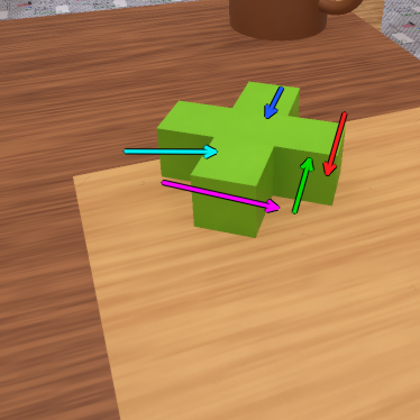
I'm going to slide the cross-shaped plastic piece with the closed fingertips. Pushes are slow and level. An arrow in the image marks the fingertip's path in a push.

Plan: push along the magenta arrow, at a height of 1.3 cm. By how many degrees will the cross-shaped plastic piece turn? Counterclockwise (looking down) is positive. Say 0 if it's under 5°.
40
